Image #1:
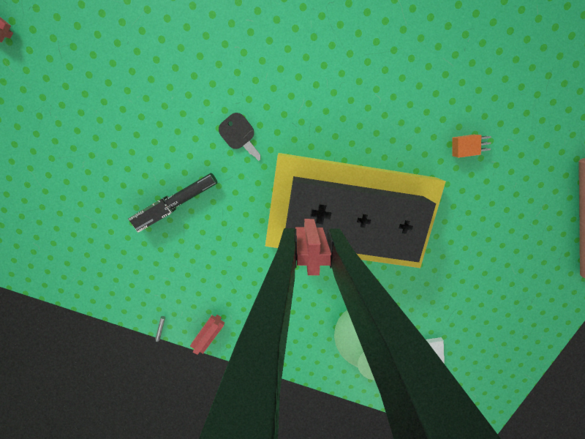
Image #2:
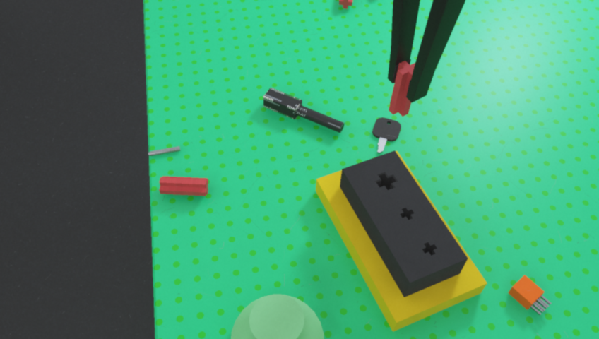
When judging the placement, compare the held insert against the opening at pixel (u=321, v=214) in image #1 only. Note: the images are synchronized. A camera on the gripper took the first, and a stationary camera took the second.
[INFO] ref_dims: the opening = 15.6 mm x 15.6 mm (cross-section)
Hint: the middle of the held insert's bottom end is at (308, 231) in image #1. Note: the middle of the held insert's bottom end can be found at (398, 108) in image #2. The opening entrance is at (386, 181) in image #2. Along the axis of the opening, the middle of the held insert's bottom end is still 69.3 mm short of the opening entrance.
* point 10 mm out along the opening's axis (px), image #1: (322, 218)
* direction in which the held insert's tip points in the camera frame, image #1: [-0.01, -0.27, 0.96]
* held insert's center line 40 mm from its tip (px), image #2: (408, 69)
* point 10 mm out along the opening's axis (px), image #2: (388, 174)
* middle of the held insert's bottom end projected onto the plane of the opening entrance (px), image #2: (386, 164)
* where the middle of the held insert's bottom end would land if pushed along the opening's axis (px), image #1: (304, 202)
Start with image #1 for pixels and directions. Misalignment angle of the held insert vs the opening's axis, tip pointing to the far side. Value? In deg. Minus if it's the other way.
1
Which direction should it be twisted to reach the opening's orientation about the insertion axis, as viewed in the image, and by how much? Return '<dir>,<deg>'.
clockwise,8
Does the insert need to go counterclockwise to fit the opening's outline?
No
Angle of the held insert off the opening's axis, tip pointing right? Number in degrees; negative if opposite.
-1
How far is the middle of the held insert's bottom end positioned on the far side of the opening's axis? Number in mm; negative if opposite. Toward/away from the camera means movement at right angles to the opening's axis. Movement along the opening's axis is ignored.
-13
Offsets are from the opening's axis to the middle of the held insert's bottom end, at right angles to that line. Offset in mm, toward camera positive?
13 mm
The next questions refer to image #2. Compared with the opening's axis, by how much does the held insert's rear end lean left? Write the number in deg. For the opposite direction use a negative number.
-1
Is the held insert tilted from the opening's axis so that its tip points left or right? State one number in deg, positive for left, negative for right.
1
